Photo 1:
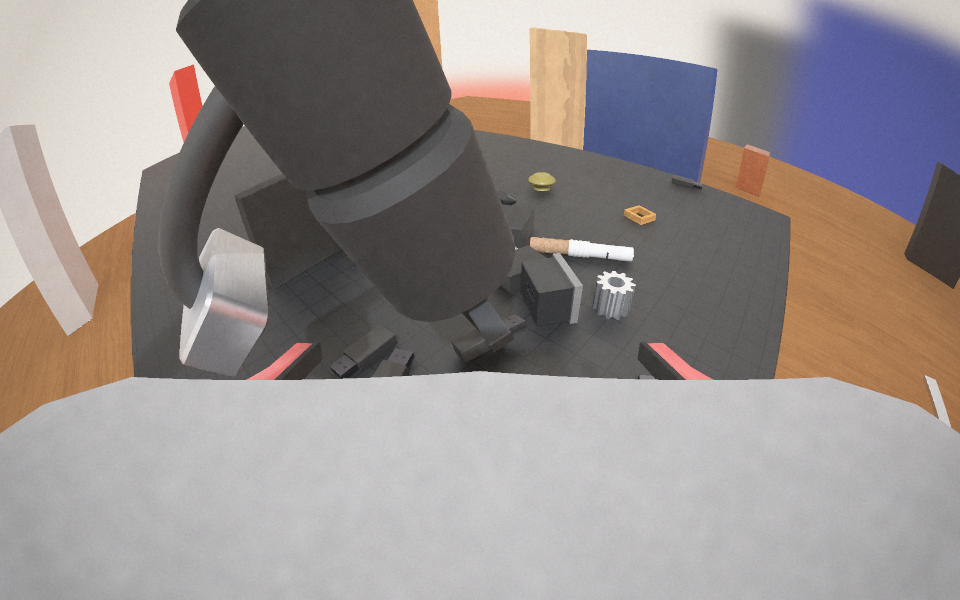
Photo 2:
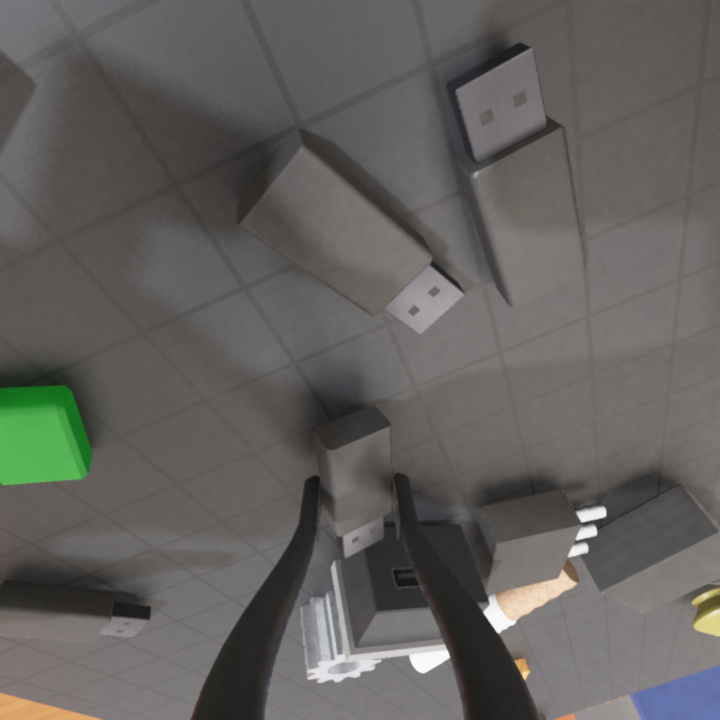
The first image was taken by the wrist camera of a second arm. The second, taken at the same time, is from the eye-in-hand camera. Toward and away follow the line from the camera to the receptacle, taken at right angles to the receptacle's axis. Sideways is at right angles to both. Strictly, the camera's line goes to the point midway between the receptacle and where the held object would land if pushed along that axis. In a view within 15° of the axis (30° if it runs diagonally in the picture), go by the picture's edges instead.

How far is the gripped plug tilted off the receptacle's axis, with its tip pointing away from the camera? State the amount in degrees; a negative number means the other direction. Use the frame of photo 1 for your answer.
+9

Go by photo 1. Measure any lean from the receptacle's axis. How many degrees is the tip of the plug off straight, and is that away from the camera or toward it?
9°, away from the camera

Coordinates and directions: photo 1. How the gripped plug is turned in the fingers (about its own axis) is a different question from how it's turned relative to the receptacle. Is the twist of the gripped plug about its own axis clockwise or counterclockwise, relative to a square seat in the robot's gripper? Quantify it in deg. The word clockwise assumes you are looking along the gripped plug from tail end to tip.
Counterclockwise, 27 deg

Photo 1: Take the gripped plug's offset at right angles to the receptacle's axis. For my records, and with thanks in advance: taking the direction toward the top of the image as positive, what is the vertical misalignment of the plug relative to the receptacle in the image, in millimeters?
-15.7 mm

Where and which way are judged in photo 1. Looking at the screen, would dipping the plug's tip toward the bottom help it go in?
Yes

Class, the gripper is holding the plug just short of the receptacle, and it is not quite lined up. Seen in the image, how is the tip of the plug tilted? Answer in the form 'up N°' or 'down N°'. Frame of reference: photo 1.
up 16°

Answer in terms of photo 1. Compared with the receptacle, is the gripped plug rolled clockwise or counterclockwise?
Counterclockwise

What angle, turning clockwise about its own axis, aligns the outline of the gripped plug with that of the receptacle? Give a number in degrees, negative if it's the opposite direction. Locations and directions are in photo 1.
+17

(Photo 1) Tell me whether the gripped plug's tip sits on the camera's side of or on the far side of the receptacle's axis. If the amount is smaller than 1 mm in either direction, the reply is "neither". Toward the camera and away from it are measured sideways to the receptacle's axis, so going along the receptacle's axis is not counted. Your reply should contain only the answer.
Camera's side

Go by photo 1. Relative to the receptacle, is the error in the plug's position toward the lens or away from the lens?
Toward the lens
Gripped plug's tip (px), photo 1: (520, 319)
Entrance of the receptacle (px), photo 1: (530, 291)
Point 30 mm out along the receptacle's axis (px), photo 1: (483, 299)
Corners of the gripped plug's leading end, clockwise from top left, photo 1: (515, 313), (525, 319), (527, 326), (516, 320)
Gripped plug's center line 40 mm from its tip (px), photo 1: (460, 350)
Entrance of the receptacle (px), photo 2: (415, 576)
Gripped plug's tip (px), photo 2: (361, 542)
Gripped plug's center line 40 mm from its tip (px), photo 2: (352, 432)
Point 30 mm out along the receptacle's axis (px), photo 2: (454, 517)
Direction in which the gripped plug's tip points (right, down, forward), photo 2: [0.05, 0.82, 0.58]
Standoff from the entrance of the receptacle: 11.6 mm
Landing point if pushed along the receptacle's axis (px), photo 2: (350, 564)
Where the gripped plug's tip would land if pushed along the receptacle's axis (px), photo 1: (539, 316)

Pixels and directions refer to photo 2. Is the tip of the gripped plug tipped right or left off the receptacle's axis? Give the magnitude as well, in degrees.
Right, 17 deg

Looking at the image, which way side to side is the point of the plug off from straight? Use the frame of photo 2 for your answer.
Right
